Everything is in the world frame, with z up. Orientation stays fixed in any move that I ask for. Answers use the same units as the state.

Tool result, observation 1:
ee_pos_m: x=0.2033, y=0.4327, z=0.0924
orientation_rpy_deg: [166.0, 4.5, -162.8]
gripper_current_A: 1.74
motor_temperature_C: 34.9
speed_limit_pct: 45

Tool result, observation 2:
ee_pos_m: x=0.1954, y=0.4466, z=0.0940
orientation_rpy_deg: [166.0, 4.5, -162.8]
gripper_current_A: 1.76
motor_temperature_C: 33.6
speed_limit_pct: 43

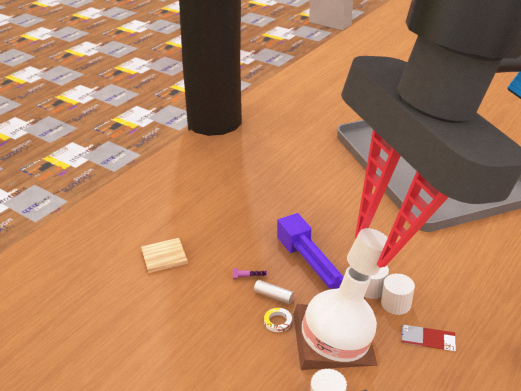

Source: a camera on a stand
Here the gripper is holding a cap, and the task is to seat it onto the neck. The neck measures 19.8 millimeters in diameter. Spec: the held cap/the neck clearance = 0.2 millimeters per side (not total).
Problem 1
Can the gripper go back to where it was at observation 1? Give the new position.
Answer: x=0.2033, y=0.4327, z=0.0924

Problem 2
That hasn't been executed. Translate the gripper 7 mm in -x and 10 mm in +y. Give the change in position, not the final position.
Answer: x=-0.0070, y=0.0100, z=0.0000
